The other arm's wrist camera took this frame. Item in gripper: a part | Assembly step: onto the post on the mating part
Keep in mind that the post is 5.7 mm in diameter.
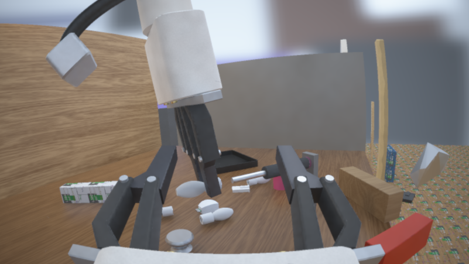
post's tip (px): (232, 180)
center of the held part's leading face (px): (219, 183)
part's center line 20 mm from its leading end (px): (199, 187)
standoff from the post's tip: 11.7 mm
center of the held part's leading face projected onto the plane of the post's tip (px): (230, 180)
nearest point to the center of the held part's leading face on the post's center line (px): (220, 183)
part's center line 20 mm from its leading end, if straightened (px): (199, 187)
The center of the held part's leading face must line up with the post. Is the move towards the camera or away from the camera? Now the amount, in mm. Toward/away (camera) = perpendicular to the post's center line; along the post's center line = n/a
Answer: Unclear from this view: probably between 12.0 mm towards and 2.0 mm towards. A closer look or another angle would help.
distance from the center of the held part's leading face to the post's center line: 3.5 mm
